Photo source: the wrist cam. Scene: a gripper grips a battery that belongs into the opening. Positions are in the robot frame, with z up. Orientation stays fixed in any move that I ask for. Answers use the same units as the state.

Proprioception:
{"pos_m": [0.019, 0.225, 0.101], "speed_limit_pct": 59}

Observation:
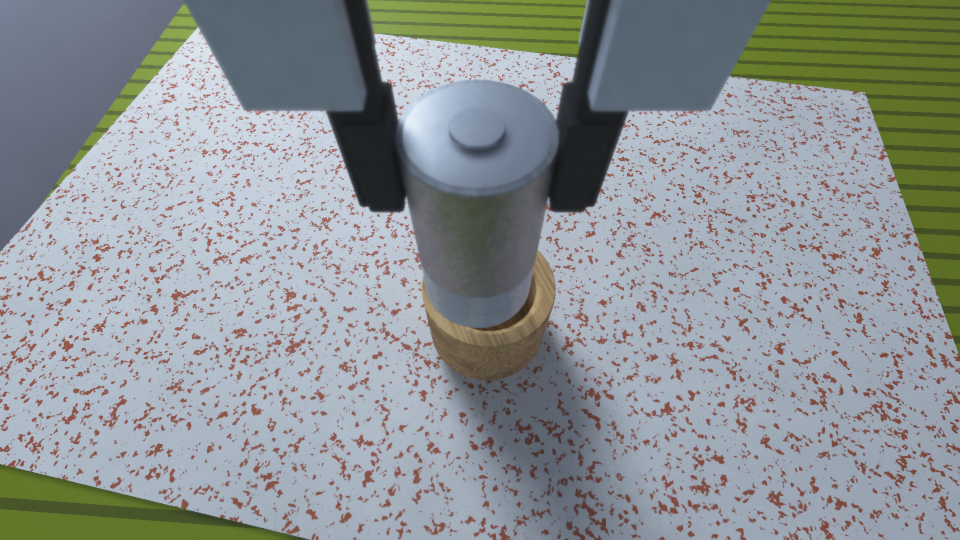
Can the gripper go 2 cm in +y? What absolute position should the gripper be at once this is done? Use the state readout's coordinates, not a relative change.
[0.019, 0.245, 0.101]
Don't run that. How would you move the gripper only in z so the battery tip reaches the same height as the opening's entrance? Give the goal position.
[0.019, 0.225, 0.081]
